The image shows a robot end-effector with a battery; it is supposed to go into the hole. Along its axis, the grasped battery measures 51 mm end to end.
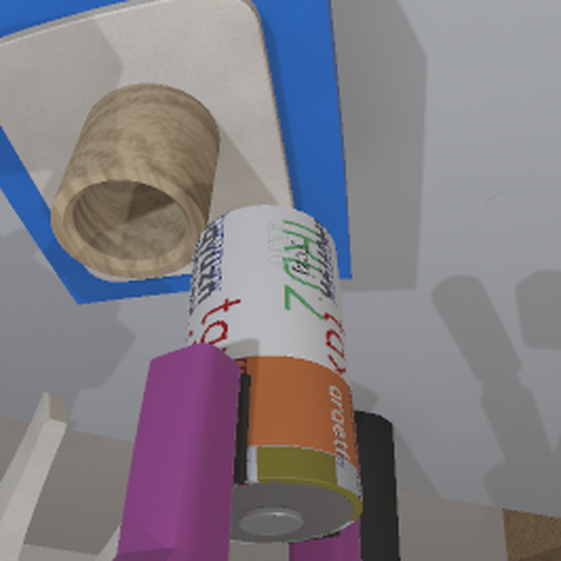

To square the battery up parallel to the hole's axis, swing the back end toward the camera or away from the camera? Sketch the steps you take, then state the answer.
If it were straight, the battery would be seen about 48° from end-on
It's seen about 45° from end-on
Its back end leans 48 - 45 = 3° toward the camera, so its tip points away from the camera
Answer: Away
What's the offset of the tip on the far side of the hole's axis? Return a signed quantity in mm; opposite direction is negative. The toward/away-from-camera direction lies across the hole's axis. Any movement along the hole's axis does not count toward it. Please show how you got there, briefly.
Tip at [264, 256], hole at [127, 228]
Gap along the axis ≈ 26.9 mm
Pushed straight in, it lands at [270, 164]
Its miss has a component of 85.1 px toward the camera
Scale that way ≈ 3.17 px/mm
Offset = 85.1 / 3.17 = 26.8 mm
Answer: -26.8
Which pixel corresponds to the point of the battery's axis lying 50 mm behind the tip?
[270, 517]
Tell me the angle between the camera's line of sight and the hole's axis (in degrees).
47 degrees
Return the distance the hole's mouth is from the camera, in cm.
15.0 cm
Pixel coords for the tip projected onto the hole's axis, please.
[106, 319]
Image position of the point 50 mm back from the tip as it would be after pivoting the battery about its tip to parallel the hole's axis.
[252, 523]
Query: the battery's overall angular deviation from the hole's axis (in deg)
4 degrees
